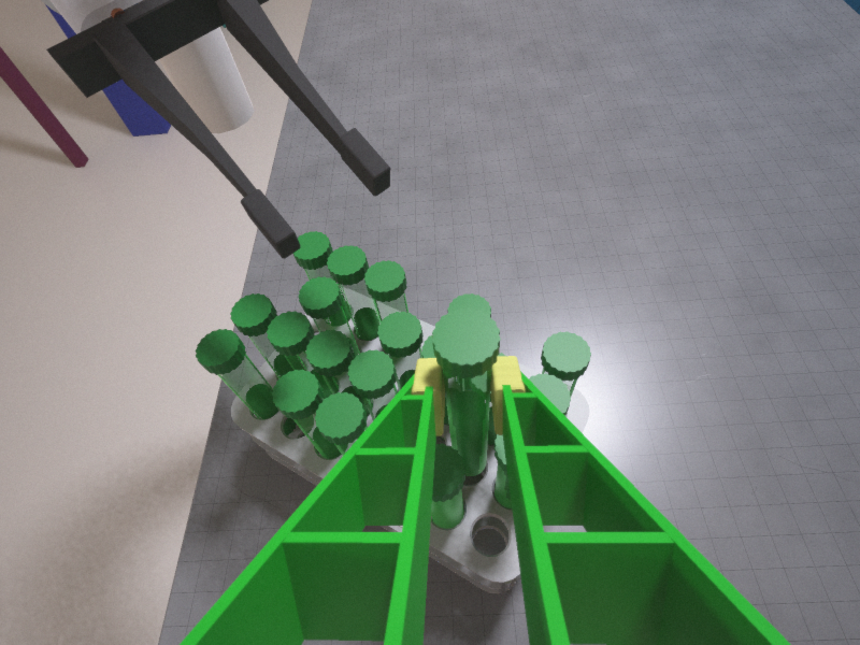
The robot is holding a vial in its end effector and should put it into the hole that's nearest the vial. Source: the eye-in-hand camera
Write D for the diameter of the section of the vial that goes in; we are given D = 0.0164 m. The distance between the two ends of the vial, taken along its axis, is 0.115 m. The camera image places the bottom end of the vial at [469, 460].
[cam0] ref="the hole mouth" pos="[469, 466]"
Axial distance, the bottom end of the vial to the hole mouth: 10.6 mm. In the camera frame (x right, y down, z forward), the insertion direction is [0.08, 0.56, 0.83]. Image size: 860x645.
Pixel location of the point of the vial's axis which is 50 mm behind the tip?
[468, 420]
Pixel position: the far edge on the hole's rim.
[468, 450]
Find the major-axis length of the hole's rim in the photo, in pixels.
35 px
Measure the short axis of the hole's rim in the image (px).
34 px
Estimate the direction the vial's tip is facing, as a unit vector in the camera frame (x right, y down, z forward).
[0.08, 0.56, 0.82]
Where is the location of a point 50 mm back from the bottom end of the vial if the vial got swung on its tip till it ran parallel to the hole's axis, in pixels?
[468, 420]
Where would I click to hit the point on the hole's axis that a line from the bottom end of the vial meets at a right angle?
[468, 460]
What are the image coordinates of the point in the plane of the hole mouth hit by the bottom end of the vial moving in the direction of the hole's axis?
[470, 467]
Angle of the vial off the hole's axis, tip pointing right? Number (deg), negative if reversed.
0
